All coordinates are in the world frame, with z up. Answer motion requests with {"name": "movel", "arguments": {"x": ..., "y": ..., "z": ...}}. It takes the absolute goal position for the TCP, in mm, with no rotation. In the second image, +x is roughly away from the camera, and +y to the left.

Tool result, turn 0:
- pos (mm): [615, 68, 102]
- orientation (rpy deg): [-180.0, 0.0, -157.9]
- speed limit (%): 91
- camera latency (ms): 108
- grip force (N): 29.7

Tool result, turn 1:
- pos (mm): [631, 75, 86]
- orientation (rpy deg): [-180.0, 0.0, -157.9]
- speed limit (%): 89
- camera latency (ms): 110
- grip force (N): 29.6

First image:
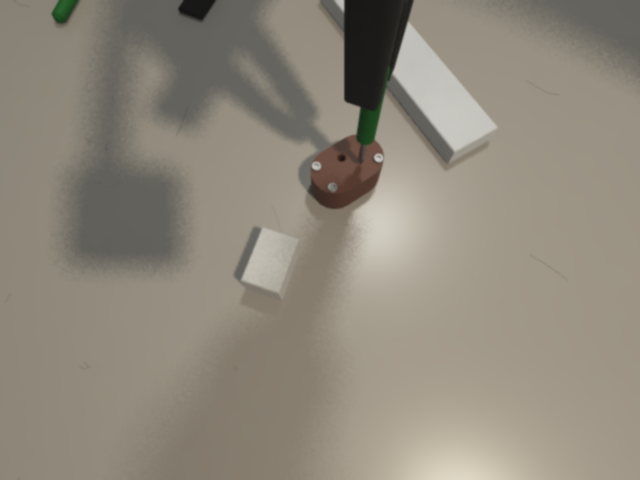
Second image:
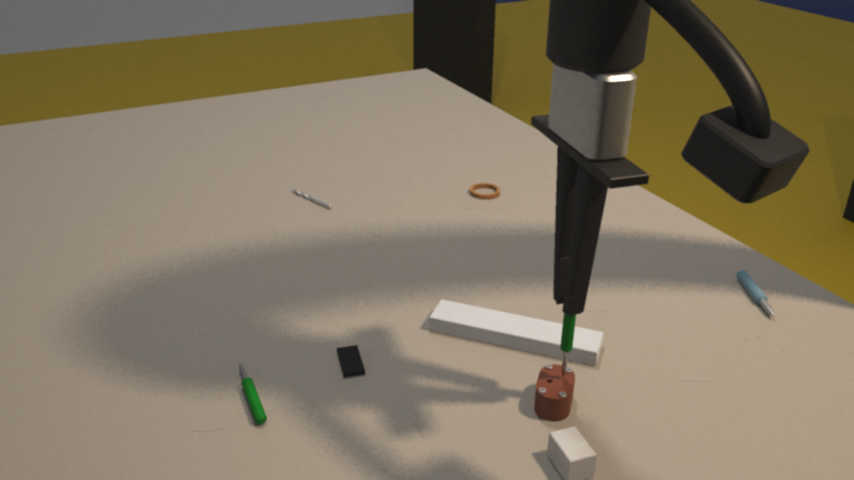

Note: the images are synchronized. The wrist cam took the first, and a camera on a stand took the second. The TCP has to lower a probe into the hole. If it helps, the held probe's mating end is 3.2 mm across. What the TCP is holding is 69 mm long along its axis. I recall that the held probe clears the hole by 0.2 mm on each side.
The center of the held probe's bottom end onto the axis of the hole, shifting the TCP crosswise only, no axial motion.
{"name": "movel", "arguments": {"x": 628, "y": 84, "z": 86}}
